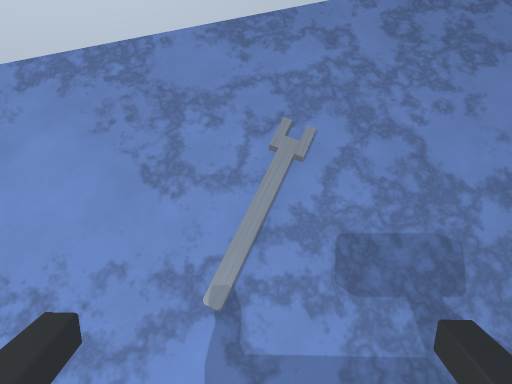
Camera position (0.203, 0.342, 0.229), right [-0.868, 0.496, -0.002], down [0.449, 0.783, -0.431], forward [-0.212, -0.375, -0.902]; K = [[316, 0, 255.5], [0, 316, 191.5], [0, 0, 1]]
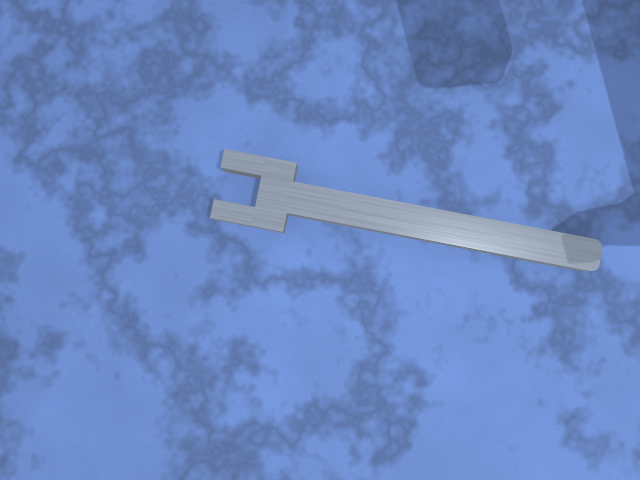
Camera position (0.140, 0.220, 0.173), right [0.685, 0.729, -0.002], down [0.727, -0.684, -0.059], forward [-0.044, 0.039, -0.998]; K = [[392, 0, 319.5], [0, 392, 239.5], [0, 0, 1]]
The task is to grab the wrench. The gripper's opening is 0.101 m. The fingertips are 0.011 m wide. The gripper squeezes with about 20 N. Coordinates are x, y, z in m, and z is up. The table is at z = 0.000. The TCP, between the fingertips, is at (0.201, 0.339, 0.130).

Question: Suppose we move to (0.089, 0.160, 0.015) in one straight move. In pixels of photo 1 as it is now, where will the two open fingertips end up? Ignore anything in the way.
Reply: (209, 79) and (321, 80)

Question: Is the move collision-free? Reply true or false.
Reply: true

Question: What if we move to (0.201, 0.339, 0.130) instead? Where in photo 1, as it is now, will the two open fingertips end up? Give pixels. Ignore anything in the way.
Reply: (81, 326) and (436, 333)

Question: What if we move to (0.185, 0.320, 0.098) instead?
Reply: (145, 265) and (391, 269)

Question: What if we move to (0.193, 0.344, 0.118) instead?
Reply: (128, 331) and (446, 337)

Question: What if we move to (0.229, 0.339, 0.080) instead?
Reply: (74, 371) and (320, 376)
